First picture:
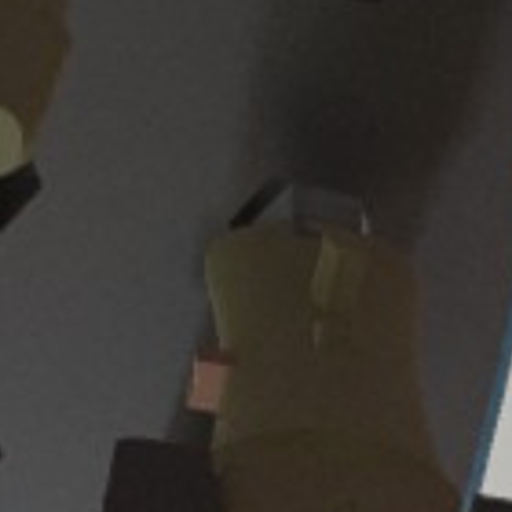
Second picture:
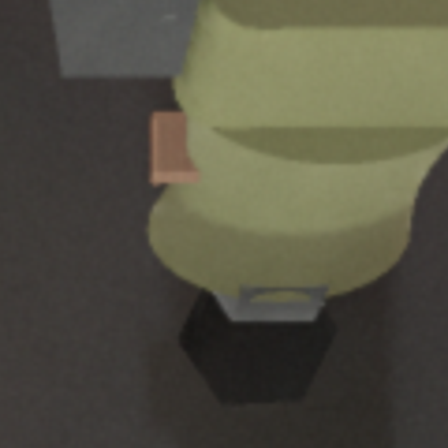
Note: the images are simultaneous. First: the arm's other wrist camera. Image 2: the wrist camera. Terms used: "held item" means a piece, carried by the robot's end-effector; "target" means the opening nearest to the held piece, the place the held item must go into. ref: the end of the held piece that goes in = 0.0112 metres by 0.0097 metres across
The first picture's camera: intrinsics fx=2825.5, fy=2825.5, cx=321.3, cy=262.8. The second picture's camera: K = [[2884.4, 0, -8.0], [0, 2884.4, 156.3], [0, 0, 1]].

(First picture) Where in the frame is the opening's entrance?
(295, 235)
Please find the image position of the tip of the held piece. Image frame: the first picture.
(310, 241)
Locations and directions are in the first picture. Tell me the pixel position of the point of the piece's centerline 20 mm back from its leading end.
(320, 363)
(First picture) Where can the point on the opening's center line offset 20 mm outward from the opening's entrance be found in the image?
(275, 351)
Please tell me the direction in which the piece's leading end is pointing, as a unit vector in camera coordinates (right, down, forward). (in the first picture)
[-0.04, -0.46, 0.89]
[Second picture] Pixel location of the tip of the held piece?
(269, 254)
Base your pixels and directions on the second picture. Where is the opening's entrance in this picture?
(257, 334)
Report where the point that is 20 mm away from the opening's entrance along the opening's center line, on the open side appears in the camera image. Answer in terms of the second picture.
(253, 269)
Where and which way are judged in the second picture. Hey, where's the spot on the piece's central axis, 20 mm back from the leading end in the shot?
(301, 171)
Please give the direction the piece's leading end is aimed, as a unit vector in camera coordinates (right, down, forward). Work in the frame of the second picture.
[-0.01, 0.29, 0.96]
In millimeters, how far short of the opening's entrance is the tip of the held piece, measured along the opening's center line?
8.0 mm
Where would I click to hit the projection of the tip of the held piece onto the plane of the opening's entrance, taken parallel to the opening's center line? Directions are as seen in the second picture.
(269, 280)
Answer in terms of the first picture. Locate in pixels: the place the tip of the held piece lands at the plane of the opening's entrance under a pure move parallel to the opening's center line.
(318, 197)
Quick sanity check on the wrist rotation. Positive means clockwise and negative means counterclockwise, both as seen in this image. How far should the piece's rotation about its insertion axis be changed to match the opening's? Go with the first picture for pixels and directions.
-2°
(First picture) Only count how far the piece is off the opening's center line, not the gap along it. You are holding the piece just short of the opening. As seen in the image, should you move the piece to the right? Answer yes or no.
No
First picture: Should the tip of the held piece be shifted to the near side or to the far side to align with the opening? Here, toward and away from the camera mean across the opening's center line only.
Far side
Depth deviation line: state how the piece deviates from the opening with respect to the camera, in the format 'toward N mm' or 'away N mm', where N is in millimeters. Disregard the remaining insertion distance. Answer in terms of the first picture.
toward 3.8 mm
